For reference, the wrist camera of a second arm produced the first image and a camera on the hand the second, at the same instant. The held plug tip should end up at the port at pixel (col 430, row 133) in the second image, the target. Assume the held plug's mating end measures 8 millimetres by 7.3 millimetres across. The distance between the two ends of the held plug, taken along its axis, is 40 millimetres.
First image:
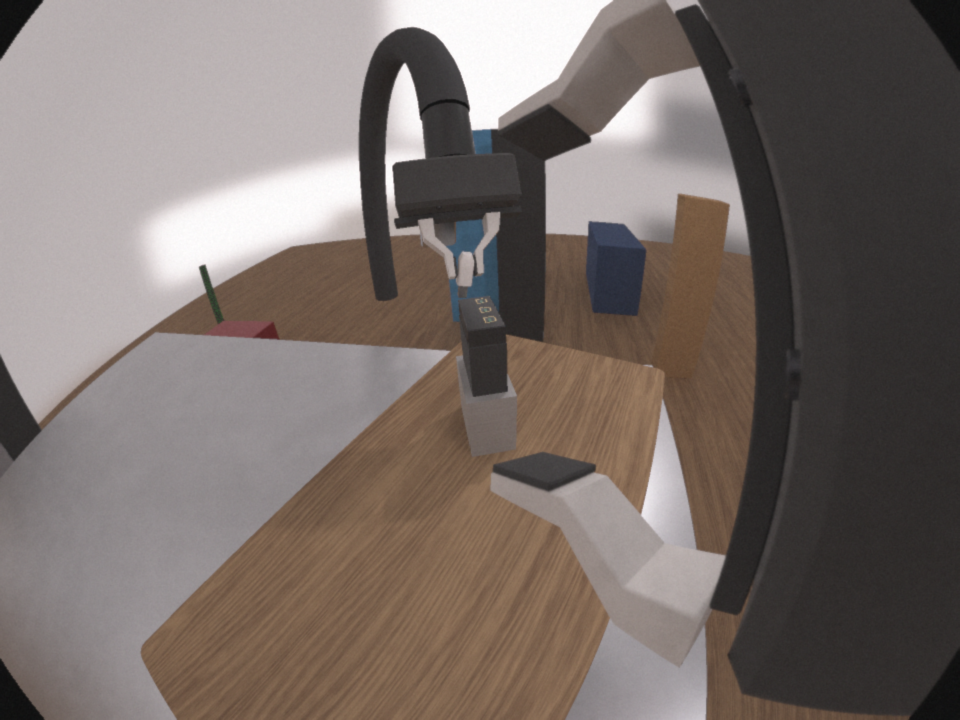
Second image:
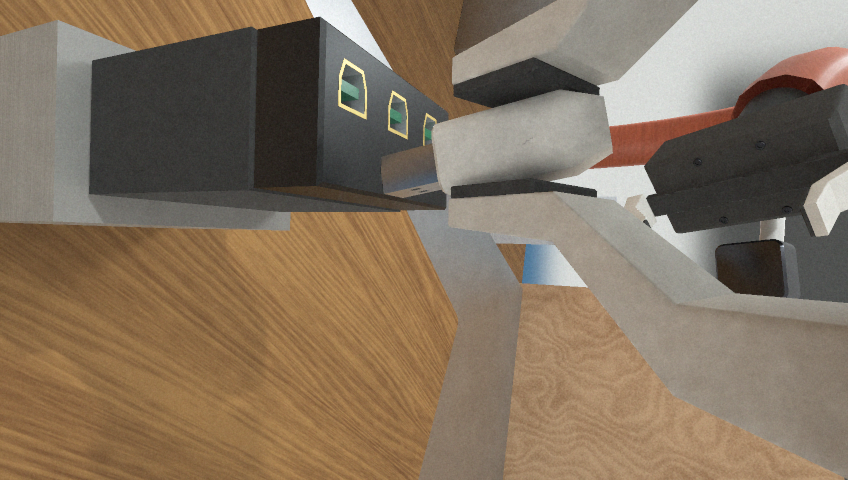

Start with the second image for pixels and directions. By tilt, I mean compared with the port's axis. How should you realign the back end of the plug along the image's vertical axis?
Tilt it down
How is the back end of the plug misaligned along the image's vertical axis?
Tilted up
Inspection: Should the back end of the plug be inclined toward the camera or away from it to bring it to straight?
The back end should be inclined 3° toward the camera.
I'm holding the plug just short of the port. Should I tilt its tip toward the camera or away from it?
Away from the camera.
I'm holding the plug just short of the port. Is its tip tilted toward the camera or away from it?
Toward the camera.
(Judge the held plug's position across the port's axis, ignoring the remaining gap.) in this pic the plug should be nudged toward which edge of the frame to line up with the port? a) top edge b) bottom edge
a
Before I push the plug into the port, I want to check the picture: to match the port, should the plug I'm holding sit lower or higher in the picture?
higher
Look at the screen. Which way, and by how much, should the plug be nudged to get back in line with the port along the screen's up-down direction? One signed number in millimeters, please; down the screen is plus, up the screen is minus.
-9.3 mm
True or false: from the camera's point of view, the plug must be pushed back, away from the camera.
True
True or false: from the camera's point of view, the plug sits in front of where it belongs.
True
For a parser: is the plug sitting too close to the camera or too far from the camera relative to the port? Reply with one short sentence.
It is too close to the camera.
